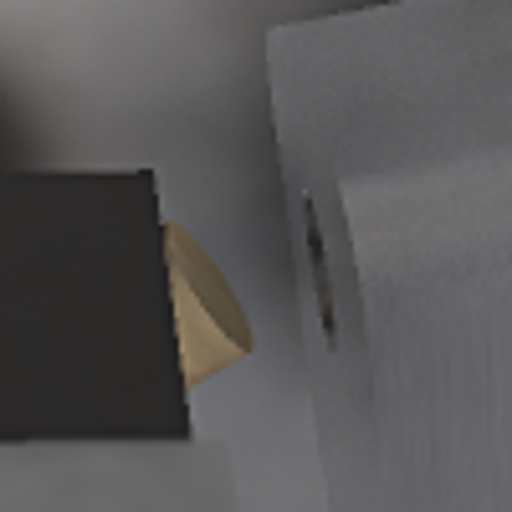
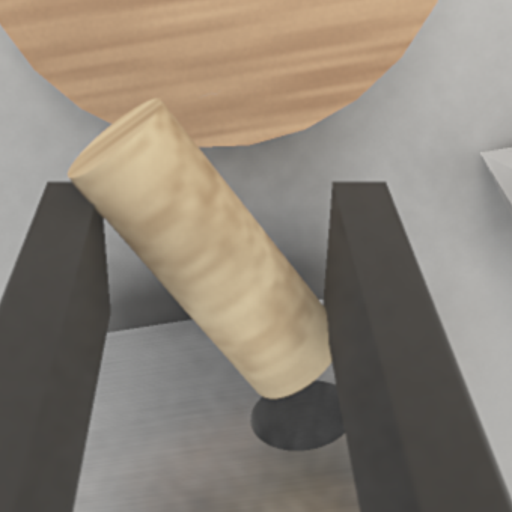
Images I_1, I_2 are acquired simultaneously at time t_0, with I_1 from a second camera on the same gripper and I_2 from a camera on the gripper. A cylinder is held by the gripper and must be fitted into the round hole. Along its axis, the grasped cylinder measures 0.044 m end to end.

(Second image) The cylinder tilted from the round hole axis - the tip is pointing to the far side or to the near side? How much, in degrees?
3° to the near side
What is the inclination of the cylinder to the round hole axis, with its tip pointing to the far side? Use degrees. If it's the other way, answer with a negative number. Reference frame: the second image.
-3
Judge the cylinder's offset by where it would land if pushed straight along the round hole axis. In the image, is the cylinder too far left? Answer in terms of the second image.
No
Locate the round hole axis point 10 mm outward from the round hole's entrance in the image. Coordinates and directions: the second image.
(293,363)
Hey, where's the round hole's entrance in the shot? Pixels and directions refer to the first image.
(319,271)
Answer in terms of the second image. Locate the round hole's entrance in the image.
(302,413)
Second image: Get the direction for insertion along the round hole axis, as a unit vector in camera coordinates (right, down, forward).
[0.18, 0.85, 0.49]
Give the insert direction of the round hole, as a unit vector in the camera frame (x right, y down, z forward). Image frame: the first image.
[0.98, -0.17, -0.13]
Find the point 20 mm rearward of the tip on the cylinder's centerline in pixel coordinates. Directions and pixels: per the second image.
(218,263)
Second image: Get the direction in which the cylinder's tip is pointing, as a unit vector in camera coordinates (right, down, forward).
[0.59, 0.71, 0.37]
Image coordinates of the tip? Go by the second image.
(296,357)
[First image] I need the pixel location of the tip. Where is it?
(210,285)
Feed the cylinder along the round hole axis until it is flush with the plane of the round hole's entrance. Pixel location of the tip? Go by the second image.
(306,413)
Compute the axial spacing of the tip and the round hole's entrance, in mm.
11
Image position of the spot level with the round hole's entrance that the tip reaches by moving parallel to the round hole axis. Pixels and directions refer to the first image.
(318,266)
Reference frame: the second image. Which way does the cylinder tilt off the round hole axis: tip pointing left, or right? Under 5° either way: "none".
Right
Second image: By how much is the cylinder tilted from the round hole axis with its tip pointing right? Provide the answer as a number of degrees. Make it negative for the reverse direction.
26
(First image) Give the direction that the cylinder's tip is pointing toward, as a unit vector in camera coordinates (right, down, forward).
[0.79, -0.51, -0.35]
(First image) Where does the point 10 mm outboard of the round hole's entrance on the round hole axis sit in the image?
(222,288)
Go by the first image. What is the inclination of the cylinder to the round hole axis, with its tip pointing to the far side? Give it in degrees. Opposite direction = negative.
-14
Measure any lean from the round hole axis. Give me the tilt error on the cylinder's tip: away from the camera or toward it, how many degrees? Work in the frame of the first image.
Toward the camera, 14°
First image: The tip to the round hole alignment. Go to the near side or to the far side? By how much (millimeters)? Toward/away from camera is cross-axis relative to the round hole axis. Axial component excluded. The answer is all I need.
0 mm
